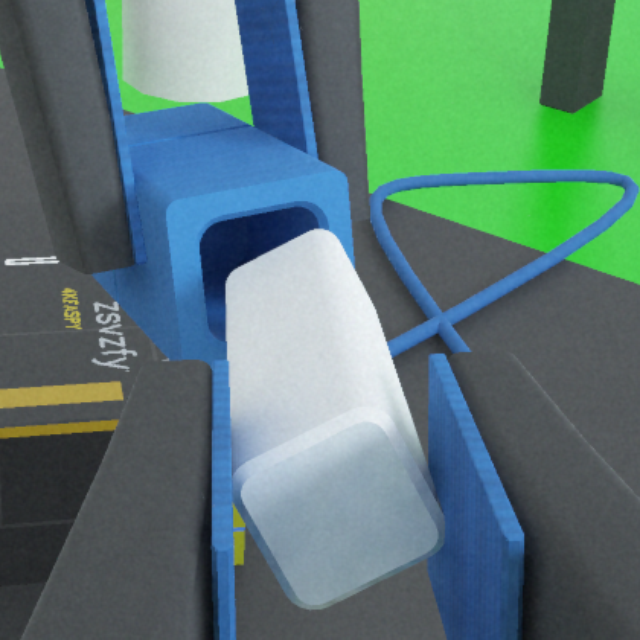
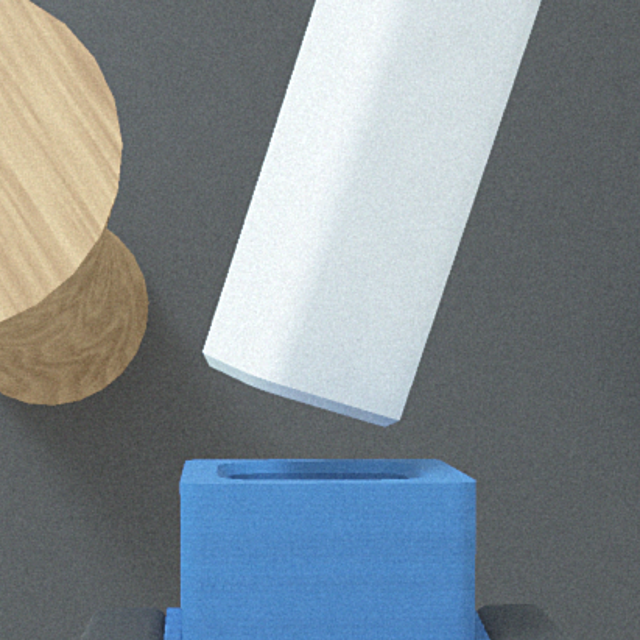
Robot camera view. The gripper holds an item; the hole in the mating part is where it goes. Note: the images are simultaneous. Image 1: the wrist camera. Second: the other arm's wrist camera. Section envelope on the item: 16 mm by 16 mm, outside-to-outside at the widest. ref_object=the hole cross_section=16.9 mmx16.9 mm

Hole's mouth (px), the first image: (266,276)
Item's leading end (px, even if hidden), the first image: (301,300)
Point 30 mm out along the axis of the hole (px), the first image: (356,345)
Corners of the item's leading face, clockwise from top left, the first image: (227,279), (324,229), (373,321), (278,370)
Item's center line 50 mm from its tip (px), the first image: (329,453)
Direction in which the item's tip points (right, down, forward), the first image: [-0.04, -0.24, 0.97]
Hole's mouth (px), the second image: (320,470)
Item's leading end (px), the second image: (296,395)
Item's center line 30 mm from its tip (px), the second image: (399,83)
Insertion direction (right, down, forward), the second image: [0.00, 1.00, 0.08]
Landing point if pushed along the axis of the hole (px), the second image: (296,468)
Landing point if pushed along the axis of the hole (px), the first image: (282,286)
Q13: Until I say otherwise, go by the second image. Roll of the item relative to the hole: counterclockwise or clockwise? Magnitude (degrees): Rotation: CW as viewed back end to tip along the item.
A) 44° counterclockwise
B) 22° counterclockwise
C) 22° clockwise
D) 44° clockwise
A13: B
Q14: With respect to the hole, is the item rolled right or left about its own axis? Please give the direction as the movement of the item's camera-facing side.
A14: Right
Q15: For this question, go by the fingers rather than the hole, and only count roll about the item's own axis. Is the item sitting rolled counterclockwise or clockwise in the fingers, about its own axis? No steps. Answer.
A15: Counterclockwise
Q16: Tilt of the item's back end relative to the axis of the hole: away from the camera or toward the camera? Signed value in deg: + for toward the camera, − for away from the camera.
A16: 1
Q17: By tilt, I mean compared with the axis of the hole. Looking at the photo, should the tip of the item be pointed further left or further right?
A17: It should be pointed further right.
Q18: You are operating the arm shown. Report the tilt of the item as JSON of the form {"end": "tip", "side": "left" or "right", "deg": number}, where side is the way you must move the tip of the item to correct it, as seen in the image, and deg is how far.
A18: {"end": "tip", "side": "right", "deg": 18}
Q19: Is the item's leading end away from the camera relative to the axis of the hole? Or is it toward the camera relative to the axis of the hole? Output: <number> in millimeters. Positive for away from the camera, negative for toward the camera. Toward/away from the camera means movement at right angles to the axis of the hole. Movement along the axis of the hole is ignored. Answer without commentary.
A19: 2
